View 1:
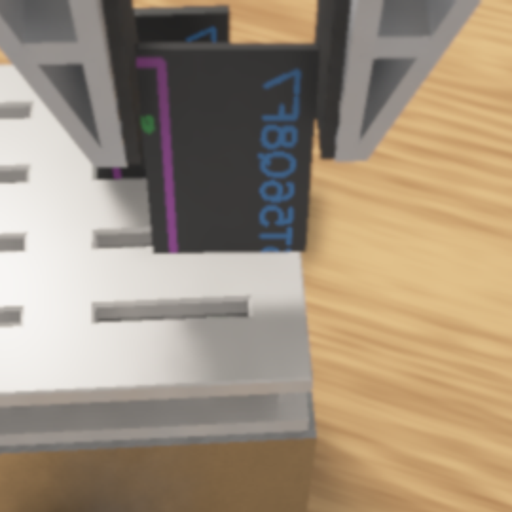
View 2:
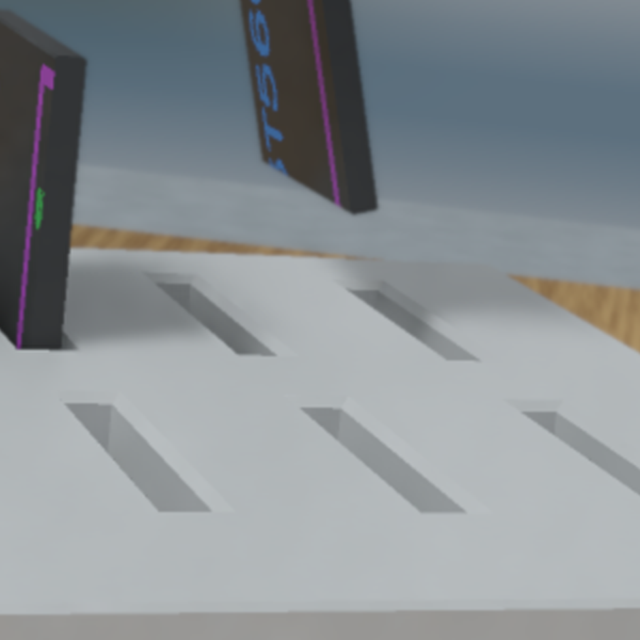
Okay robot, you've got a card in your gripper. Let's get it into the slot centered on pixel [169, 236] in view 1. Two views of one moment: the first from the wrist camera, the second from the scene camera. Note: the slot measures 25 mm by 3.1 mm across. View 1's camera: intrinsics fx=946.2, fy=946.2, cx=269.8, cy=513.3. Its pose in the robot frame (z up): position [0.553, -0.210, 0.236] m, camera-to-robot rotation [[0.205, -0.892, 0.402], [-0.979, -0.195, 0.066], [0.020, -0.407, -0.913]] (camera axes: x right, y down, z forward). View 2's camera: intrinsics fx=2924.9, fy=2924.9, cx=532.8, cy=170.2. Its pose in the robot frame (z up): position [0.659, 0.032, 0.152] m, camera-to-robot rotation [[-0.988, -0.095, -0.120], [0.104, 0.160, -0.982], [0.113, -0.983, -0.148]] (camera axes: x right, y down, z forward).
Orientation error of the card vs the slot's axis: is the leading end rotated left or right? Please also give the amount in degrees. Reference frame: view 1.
2° left
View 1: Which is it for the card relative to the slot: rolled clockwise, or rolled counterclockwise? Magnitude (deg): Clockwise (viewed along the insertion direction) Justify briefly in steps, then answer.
Across its leading end, its midline runs from (153, 250) to (305, 249)
Matched to the slot, that would run from (152, 251) to (305, 248)
So it's rolled about 1° clockwise
Final answer: 1° clockwise
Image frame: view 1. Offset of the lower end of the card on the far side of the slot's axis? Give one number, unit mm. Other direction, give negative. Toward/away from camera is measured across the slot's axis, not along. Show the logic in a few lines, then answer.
View 1: leading end at (229, 249), slot at (169, 236)
View 2: leading end at (317, 186), slot at (216, 312)
Let g be the gap along the axis, d the offset away from view 1's camera, and s the offset to the right in view 1
s ≈ 9.5 mm
In view 1 it looks -2.9 mm out along the axis: 0.65 g + 0.76 d - 0.03 s = -2.9
In view 2 it looks 10.1 mm out along the axis: 0.98 g - 0.06 d + 0.2 s = 10.1
Solving: g = 7.8 mm, d = -10.1 mm
Final answer: -10.1
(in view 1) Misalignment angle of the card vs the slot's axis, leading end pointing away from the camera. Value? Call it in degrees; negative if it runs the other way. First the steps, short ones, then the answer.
If it were straight, the card would be seen about 40° from end-on
It's seen about 53° from end-on
Its back end leans 53 - 40 = 13° away from the camera, so its leading end points toward the camera
Final answer: -13
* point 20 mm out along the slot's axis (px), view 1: (159, 145)
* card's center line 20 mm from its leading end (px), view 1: (228, 131)
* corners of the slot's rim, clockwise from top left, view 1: (95, 232), (243, 226), (244, 240), (95, 246)
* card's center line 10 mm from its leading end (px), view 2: (300, 56)
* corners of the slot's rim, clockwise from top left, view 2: (152, 274), (191, 275), (287, 354), (244, 353)
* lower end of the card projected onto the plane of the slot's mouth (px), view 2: (307, 287)
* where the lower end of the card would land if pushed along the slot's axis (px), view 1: (230, 281)
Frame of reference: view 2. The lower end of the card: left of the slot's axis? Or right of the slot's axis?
right
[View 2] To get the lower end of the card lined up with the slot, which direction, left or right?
left
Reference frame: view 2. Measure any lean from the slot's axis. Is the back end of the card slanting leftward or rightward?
It slants leftward.
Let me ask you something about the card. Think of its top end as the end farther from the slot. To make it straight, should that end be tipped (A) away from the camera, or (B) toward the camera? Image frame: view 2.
A
